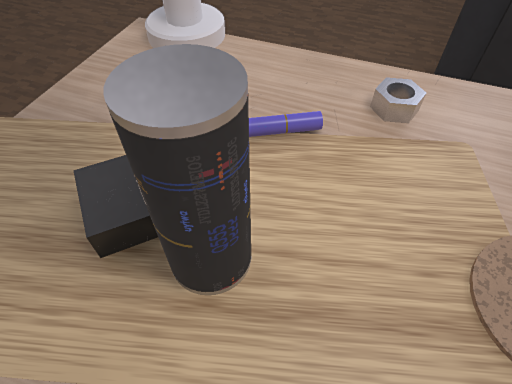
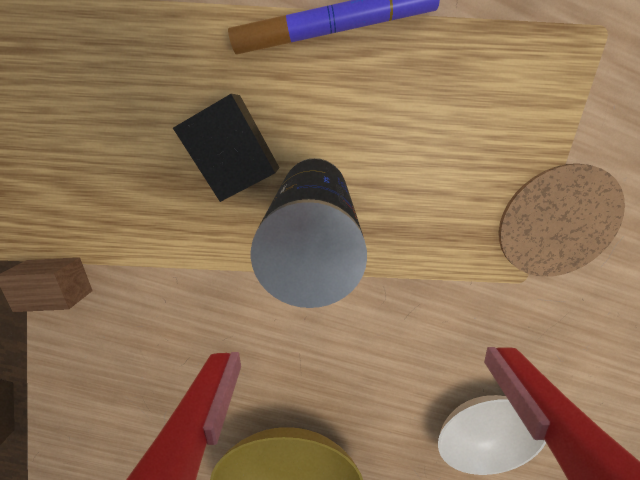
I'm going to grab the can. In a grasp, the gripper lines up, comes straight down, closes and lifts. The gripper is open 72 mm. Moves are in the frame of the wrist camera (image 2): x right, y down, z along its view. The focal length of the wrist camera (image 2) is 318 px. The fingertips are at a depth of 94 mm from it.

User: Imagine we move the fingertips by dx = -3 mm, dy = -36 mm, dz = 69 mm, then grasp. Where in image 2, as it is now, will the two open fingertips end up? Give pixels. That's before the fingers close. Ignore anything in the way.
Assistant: (268, 239) and (409, 235)

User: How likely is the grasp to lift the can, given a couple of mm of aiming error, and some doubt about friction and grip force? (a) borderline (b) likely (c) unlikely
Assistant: c
